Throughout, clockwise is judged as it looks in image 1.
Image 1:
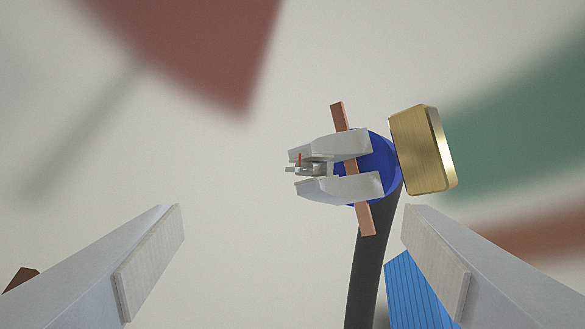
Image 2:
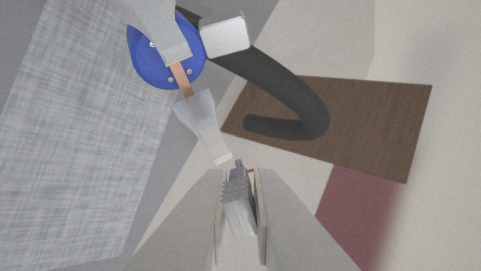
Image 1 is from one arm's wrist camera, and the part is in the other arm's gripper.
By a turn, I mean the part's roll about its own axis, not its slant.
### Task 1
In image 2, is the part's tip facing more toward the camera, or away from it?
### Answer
Away
